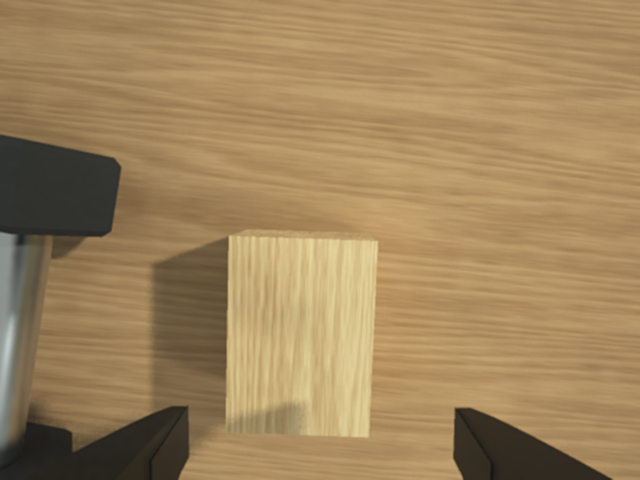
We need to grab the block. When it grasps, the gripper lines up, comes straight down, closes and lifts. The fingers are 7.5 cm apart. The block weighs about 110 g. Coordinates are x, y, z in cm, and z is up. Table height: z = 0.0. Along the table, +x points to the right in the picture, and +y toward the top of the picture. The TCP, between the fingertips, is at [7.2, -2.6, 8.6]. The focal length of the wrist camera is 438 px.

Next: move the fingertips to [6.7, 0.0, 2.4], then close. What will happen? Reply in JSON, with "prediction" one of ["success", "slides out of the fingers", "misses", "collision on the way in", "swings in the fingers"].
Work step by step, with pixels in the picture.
Open fingertips: [218, 295] and [397, 296]
Their height above the table: 2.4 cm
Way in: clear.
The fingers overlap it by 1.8 cm from their tips.
Width at the pads: 5.5 cm
Once gripped, the pads press on it head-on.
Weight: about 110 g
Center of mass: [302, 323], 1.2 cm horizontally from the middle of where it's gripped
The pads can hold that.
Answer: {"prediction": "success"}
